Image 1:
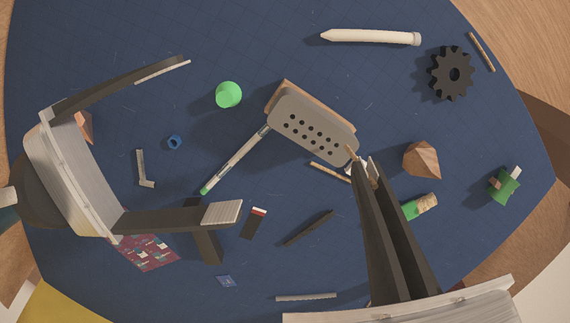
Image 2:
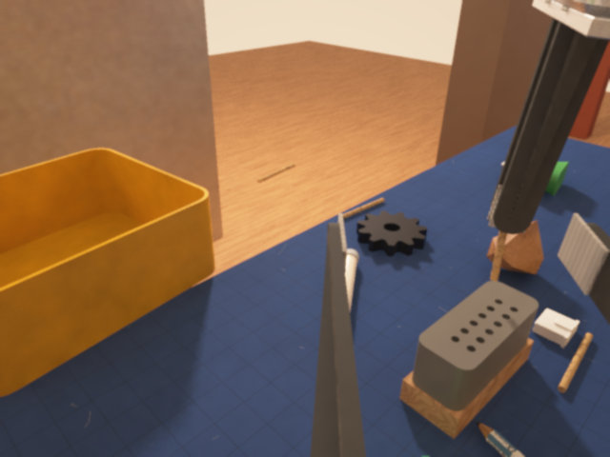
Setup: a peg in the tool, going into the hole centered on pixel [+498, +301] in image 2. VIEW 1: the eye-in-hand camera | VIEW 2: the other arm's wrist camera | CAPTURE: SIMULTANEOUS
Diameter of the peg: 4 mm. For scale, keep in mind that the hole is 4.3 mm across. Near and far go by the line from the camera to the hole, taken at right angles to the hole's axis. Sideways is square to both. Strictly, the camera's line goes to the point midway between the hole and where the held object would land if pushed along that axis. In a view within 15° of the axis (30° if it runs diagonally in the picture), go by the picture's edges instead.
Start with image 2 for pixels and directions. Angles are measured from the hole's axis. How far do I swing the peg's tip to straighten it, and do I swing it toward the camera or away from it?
5°, away from the camera
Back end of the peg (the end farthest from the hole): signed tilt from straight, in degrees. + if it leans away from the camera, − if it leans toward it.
5°
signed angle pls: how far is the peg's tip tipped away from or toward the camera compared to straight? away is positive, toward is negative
-5°
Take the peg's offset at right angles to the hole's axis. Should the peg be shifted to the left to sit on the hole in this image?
No
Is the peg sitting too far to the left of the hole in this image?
Yes
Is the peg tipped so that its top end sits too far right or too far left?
left
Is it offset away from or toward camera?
Away
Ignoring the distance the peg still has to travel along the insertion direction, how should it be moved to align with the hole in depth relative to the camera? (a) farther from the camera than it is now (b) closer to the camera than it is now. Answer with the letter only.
b
